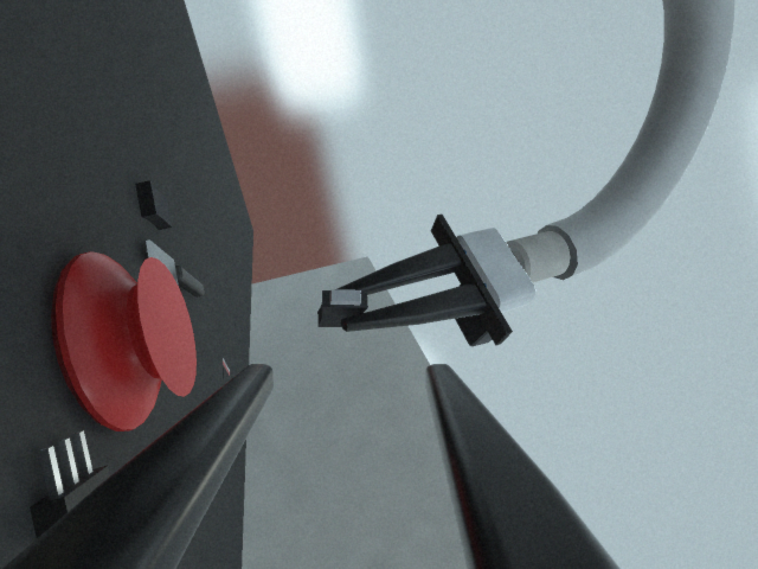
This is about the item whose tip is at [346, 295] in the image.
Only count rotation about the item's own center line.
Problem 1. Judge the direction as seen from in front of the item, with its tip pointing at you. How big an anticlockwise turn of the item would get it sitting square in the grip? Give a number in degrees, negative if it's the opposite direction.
17
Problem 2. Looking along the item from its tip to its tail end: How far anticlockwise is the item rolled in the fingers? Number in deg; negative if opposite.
-17
